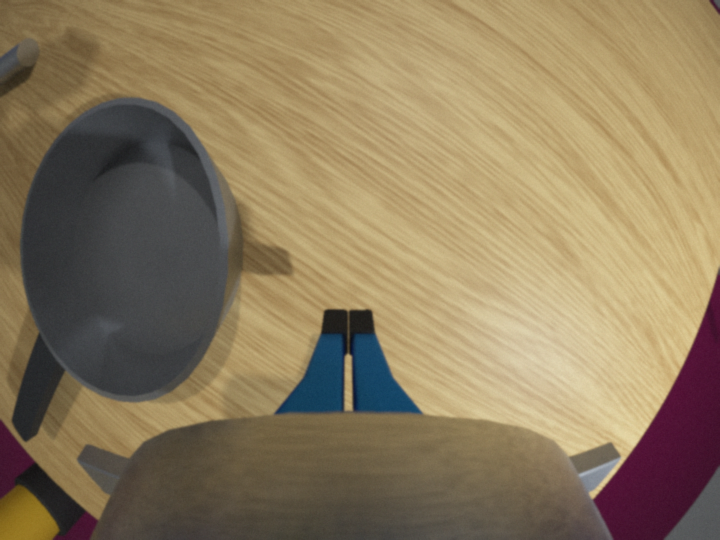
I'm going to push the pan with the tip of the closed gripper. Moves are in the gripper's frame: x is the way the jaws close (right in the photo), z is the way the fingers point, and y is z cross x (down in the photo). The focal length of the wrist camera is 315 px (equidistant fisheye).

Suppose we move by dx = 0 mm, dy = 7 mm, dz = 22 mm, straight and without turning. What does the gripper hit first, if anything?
Nothing
